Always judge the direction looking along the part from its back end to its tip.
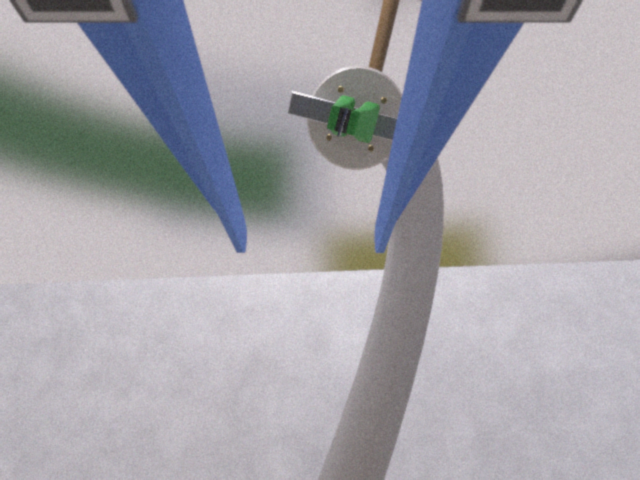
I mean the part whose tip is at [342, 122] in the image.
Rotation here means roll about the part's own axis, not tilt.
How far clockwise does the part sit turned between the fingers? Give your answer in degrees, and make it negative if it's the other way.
-4
